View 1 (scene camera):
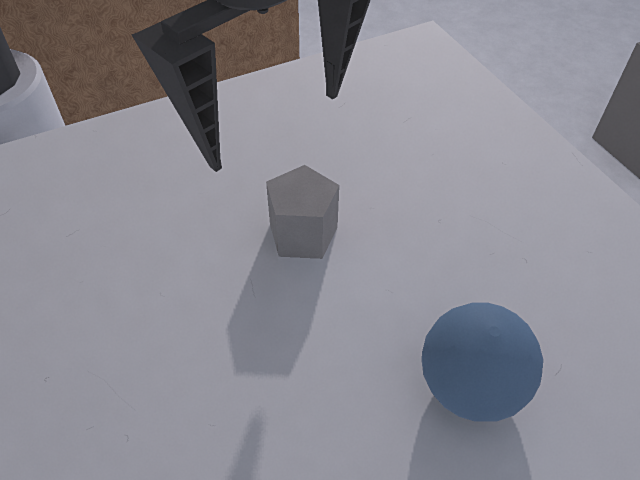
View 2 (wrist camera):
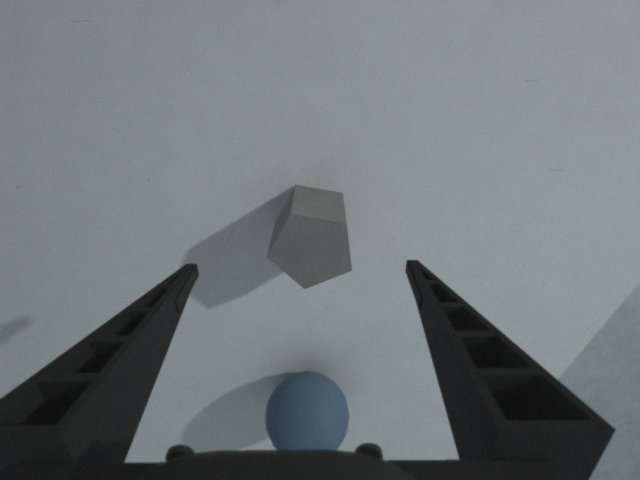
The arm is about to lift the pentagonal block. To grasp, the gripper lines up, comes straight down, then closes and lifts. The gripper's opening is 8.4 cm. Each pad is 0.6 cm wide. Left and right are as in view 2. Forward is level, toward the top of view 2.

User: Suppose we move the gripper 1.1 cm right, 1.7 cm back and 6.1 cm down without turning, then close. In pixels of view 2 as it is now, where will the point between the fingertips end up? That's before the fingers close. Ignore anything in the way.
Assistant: [326, 235]

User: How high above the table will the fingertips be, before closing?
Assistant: 2.1 cm

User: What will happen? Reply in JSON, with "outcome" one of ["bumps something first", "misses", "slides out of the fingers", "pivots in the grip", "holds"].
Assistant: {"outcome": "holds"}

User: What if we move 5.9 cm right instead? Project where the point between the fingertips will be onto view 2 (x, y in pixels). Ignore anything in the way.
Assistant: [447, 268]

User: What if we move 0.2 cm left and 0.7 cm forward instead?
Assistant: [295, 253]
